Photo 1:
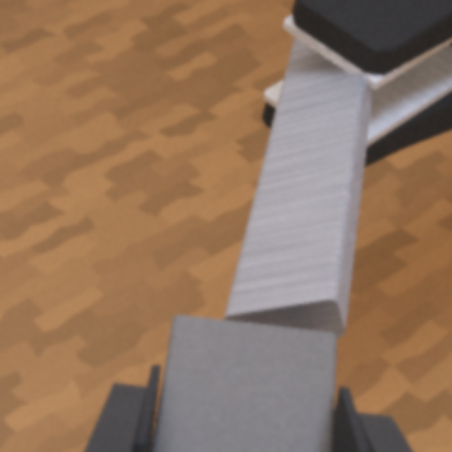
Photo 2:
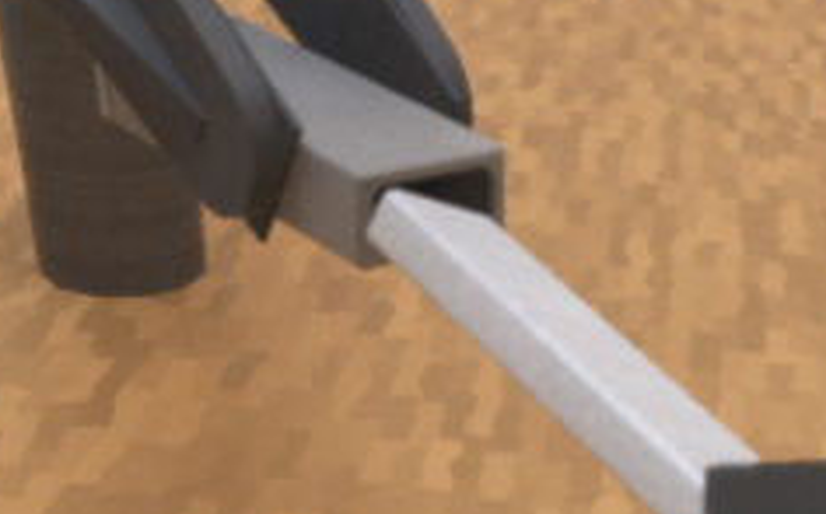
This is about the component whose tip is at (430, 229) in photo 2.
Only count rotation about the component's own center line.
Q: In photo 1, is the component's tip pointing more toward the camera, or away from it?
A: toward
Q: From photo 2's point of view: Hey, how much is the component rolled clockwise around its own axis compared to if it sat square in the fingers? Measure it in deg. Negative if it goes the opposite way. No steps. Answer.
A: 29.8
